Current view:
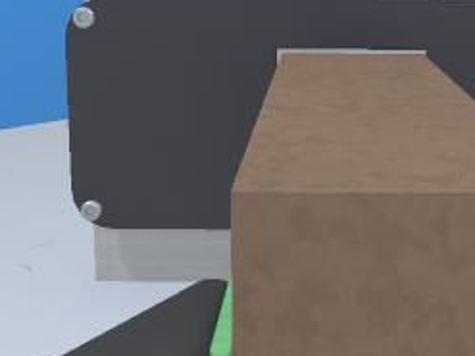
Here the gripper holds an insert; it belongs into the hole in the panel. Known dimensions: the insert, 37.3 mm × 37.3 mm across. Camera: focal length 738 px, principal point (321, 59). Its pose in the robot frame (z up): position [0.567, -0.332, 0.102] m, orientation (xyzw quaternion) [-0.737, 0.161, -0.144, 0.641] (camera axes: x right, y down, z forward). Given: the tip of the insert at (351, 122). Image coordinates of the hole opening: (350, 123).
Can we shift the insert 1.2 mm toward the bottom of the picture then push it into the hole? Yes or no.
Yes. It's already straight, so go ahead.

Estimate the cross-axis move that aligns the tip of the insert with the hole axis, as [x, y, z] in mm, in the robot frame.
[0.0, 0.0, -1.2]

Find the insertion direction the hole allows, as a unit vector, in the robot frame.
[0.42, 0.91, 0.00]

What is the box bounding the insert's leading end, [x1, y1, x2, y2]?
[281, 53, 422, 190]

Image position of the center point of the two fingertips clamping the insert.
(385, 293)

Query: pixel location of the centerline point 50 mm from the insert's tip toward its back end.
(363, 177)

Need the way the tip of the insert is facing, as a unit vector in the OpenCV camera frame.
[-0.01, -0.14, 0.99]

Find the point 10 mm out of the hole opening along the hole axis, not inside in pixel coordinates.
(352, 131)

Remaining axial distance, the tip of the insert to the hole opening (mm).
Hard to tell from nearly end-on: probably 0 to 10 mm. A look from the side would settle it.

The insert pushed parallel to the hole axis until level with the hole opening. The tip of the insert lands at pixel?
(351, 118)

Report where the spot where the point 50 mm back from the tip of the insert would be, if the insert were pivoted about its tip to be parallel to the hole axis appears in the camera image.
(361, 177)

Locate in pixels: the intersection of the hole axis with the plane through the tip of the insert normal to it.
(351, 126)
